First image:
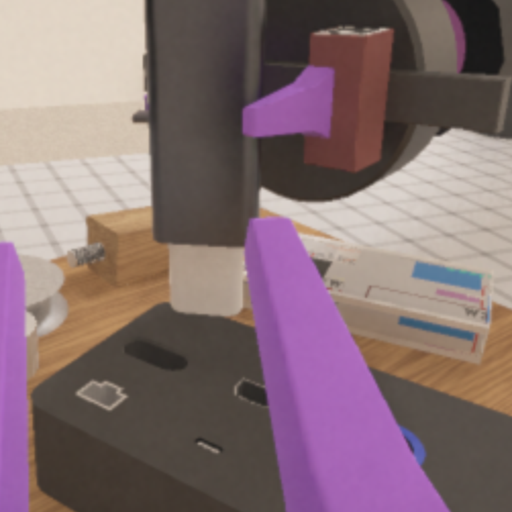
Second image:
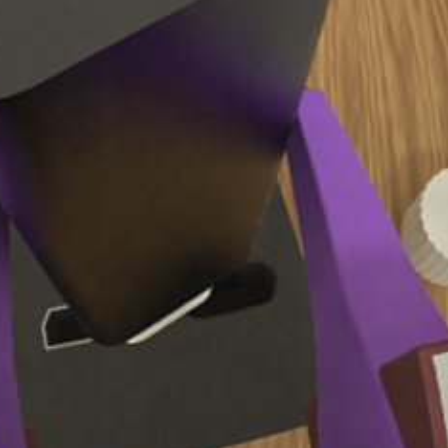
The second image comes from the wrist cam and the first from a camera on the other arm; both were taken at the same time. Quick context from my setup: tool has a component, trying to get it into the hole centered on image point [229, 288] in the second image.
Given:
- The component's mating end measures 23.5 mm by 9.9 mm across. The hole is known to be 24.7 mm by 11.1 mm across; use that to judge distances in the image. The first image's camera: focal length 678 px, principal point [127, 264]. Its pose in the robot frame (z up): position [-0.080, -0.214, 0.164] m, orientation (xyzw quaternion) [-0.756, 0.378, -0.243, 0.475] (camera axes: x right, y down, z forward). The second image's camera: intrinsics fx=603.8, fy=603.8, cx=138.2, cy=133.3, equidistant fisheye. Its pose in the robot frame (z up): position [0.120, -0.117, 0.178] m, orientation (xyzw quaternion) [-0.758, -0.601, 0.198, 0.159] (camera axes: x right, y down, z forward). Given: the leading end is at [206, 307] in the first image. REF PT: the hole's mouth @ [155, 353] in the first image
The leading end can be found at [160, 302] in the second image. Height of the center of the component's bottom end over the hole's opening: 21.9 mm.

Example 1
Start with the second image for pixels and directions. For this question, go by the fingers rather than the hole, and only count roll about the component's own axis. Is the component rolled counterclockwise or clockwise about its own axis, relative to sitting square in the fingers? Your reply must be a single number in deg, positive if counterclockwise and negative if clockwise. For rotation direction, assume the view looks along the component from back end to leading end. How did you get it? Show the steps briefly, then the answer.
Across its leading end, its midline runs from [114, 330] to [204, 273]
Square in the fingers, that would run from [106, 306] to [213, 297]
So it's rolled about 29° counterclockwise
Answer: +29

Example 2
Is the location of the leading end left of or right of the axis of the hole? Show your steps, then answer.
Leading end at [160, 302], hole at [229, 288]
Gap along the axis ≈ 21.9 mm
Pushed straight in, it lands at [167, 321]
Its miss has a component of 63.1 px left
Scale that way ≈ 4.16 px/mm
Offset = 63.1 / 4.16 = 15.2 mm
Answer: left

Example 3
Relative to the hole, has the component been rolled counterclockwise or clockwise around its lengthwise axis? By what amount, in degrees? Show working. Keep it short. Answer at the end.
Across its leading end, its midline runs from [114, 330] to [204, 273]
Matched to the hole, that would run from [107, 313] to [212, 290]
So it's rolled about 21° counterclockwise
Answer: counterclockwise, 21°

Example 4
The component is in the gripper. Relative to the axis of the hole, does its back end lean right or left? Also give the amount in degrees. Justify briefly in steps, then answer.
Leading end at [160, 302]
50 mm back along its center line: [151, 204]
If it were straight, that would be at [130, 216]
The difference has a component of 20.9 px right
At about 7.76 px/mm, that's 20.9 / 7.76 = 2.7 mm
Its back end leans asin(2.7 / 50) = 3° that way, so its leading end points left
Answer: right, 3°

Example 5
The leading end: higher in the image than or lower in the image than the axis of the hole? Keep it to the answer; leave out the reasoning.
lower

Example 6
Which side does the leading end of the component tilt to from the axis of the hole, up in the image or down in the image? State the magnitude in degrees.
down, 2°

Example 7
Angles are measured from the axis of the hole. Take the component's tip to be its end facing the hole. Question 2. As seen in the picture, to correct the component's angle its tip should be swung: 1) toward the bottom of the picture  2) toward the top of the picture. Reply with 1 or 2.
2
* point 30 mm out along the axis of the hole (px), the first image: [157, 276]
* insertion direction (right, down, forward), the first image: [-0.01, 0.90, 0.43]
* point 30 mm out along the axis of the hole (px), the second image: [233, 252]
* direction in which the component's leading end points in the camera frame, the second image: [0.06, 0.51, 0.86]
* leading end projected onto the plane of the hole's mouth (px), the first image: [202, 363]
